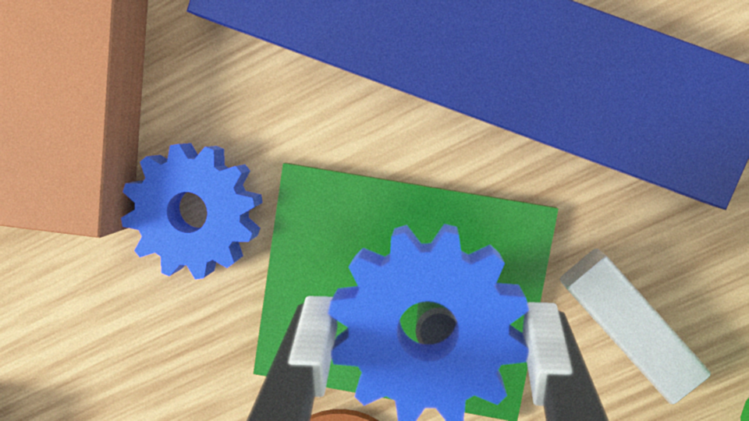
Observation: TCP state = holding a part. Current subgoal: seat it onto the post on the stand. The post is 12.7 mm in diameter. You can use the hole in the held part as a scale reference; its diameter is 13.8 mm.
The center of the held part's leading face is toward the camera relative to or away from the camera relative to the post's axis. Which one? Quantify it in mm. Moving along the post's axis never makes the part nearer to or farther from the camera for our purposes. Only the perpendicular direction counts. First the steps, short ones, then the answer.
Leading end at x=428, y=316, post at x=439, y=332
Gap along the axis ≈ 15.1 mm
Pushed straight on, it lands at x=428, y=301
Its miss has a component of 31.1 px toward the camera
Scale that way ≈ 3.76 px/mm
Offset = 31.1 / 3.76 = 8.3 mm
Answer: toward, 8.3 mm

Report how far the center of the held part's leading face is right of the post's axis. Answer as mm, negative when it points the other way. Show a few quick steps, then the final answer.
Leading end at x=428, y=316, post at x=439, y=332
Gap along the axis ≈ 15.1 mm
Pushed straight on, it lands at x=428, y=301
Its miss has a component of 10.9 px left
Scale that way ≈ 3.87 px/mm
Offset = 10.9 / 3.87 = 2.8 mm
Answer: -2.8

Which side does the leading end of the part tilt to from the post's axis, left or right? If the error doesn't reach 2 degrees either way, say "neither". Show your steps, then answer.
Leading end at x=428, y=316
10 mm back along its center line: x=428, y=328
If it were straight, that would be at x=428, y=328
The difference has a component of 0.0 px right
At about 4.46 px/mm, that's 0.0 / 4.46 = 0.0 mm
Its rear end leans asin(0.0 / 10) = 0° that way
Answer: neither
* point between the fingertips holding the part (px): x=429, y=315
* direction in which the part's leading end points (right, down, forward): [0.08, -0.12, 0.99]
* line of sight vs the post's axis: 16 degrees
